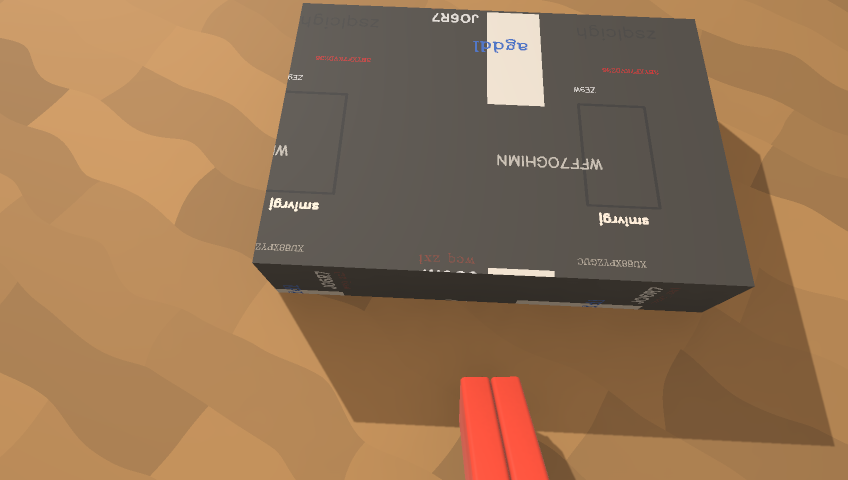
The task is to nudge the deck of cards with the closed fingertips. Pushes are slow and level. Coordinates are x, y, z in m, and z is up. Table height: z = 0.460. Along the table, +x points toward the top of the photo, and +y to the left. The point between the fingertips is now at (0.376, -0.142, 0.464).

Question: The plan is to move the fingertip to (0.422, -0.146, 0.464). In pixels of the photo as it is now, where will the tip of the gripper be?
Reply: (492, 189)

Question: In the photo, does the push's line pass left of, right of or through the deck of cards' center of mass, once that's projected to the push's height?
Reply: Through it

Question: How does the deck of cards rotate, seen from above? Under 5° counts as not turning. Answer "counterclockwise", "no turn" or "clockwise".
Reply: no turn

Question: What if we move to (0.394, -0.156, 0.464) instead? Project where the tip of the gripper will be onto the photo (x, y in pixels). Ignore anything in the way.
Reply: (547, 306)
